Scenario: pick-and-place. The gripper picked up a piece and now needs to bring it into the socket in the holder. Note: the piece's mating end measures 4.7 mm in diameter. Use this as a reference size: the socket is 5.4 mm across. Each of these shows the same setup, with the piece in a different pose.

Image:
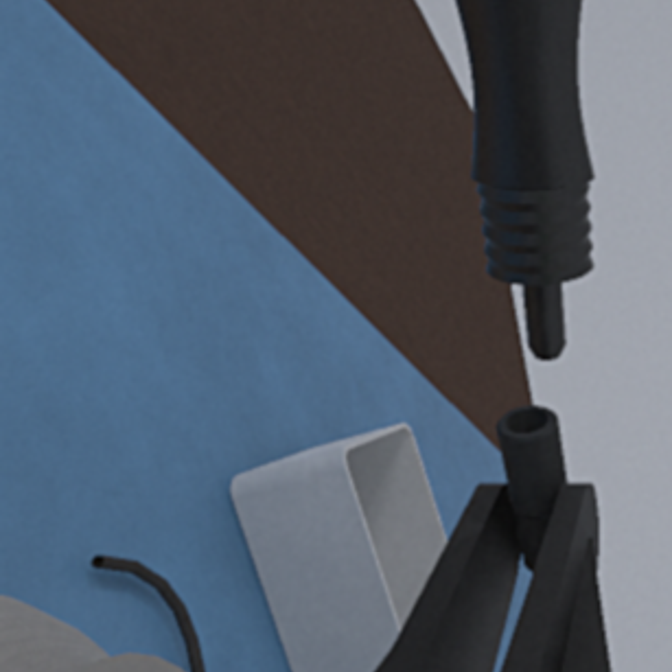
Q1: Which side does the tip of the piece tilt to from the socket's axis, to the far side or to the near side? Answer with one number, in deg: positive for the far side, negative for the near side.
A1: -4
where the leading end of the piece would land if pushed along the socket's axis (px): (556, 409)

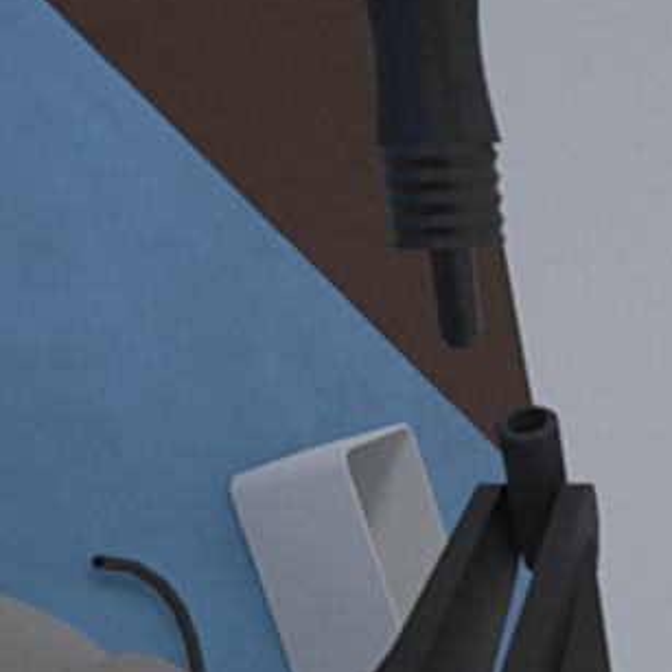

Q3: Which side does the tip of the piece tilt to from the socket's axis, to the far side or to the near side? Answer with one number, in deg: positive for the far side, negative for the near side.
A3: -17
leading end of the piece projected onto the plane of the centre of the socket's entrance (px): (481, 436)

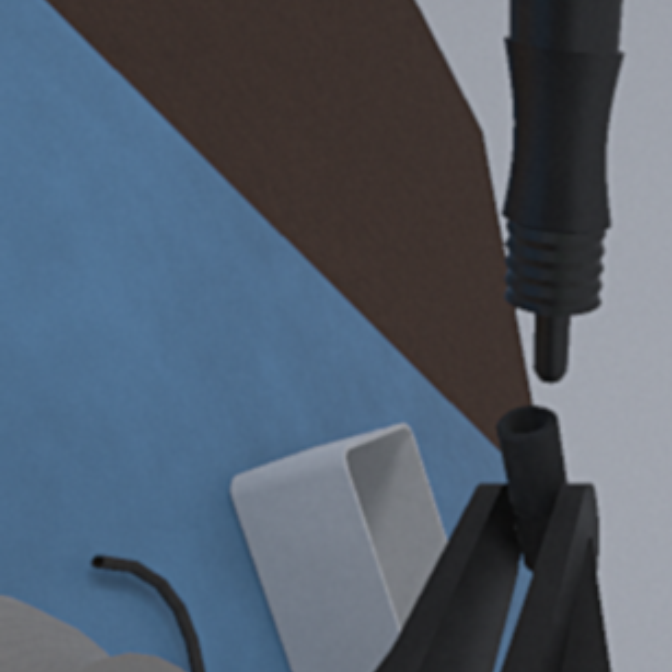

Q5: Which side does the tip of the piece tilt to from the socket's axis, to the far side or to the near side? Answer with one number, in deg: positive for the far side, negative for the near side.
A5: -5
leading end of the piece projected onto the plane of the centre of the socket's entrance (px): (550, 381)

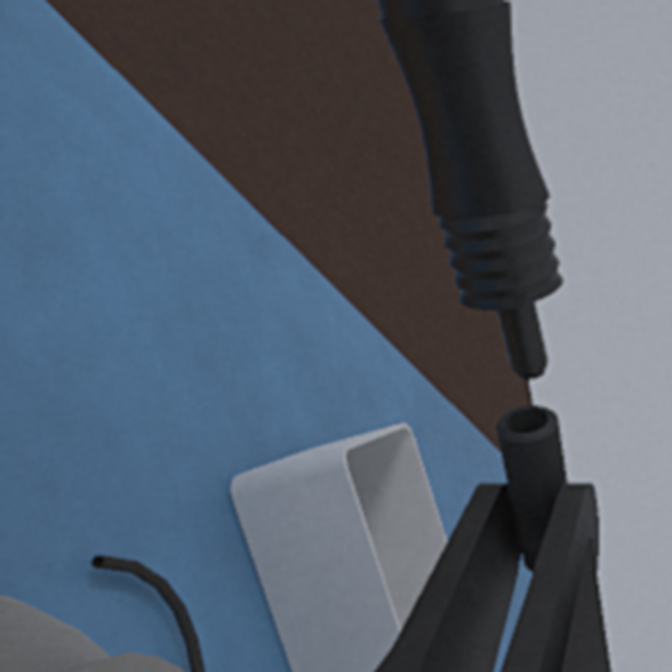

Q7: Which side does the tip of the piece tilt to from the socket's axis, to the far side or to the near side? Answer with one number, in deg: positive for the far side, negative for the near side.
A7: -5
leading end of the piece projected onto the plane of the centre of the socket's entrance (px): (537, 407)
